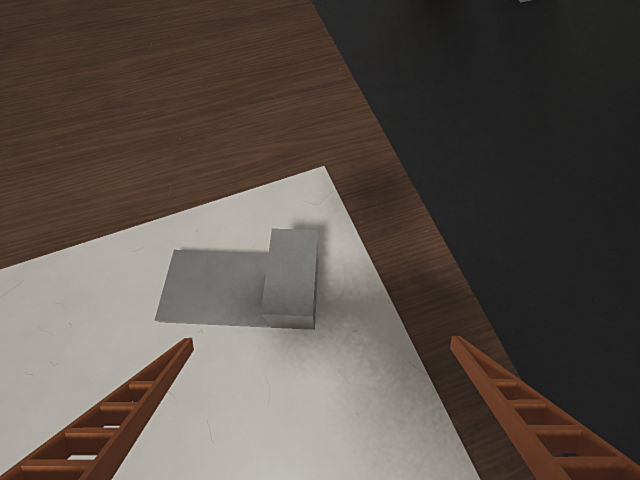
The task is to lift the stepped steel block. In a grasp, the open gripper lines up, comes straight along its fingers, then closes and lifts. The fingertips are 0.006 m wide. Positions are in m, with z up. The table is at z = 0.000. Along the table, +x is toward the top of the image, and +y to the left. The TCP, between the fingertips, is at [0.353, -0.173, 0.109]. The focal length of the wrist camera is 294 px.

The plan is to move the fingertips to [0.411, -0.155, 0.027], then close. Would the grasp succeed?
Yes
